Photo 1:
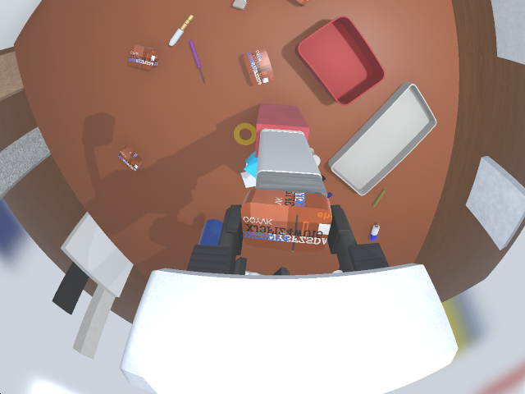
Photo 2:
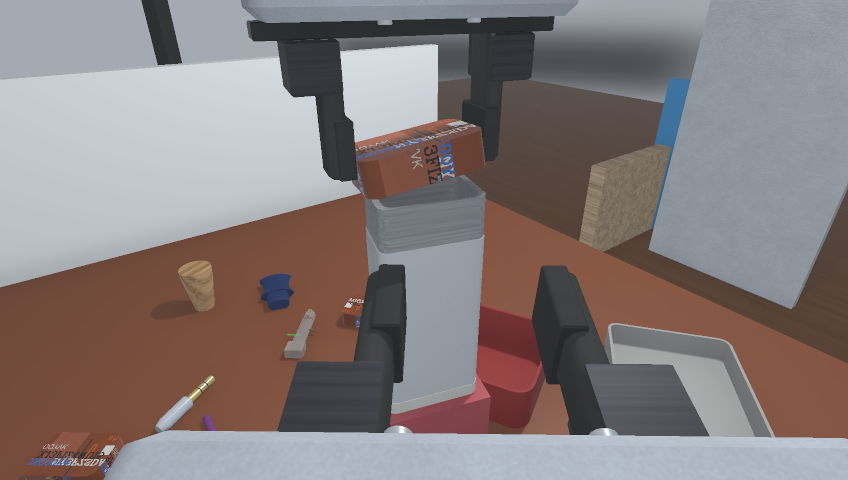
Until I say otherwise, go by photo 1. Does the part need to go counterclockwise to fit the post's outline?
No
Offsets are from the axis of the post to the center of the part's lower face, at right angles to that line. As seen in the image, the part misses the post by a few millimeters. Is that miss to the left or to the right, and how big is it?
To the left, 2.9 mm
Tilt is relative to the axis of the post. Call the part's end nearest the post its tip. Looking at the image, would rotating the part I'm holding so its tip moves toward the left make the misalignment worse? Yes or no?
No
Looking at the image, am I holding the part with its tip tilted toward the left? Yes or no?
No
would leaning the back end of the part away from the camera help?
yes
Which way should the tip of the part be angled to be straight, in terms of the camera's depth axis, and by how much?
Toward the camera, 6°
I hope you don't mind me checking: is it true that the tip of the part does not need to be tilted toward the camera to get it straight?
No
